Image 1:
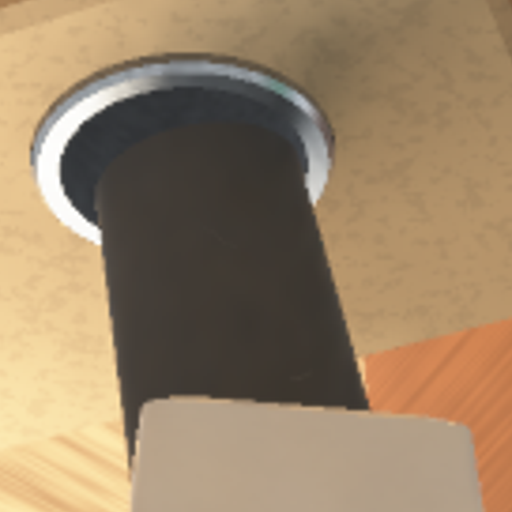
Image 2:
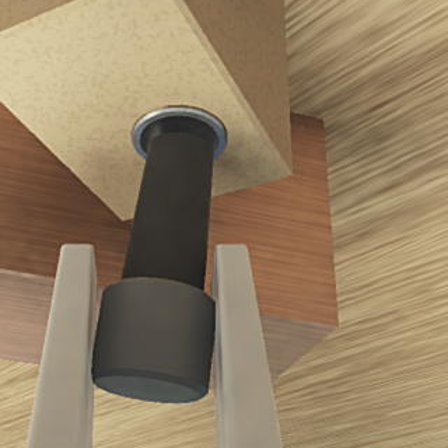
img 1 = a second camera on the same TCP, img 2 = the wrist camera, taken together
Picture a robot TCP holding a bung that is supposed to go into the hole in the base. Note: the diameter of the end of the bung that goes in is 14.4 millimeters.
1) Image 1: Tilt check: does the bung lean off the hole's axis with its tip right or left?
Left
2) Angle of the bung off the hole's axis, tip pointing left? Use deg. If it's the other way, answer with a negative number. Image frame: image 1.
+7
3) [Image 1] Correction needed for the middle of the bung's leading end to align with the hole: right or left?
Left
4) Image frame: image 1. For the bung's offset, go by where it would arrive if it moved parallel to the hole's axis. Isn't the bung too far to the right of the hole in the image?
Yes
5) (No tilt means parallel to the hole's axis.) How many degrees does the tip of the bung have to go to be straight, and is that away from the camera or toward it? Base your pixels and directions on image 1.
7°, away from the camera
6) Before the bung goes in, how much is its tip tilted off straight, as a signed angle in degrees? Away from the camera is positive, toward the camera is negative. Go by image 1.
-7°
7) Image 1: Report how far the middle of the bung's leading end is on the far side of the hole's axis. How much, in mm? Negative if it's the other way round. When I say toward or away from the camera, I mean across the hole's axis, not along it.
-0.4
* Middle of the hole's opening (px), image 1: [183, 171]
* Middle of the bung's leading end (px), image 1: [198, 182]
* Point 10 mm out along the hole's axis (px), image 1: [190, 310]
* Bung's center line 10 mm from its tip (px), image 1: [228, 331]
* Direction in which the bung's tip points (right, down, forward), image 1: [-0.18, -0.92, 0.36]
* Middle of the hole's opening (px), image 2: [179, 141]
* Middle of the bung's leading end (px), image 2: [181, 149]
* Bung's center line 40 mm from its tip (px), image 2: [152, 357]
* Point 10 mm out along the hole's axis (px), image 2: [177, 186]
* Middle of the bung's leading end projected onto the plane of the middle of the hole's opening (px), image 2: [181, 144]
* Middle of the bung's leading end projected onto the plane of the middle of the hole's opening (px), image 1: [197, 166]
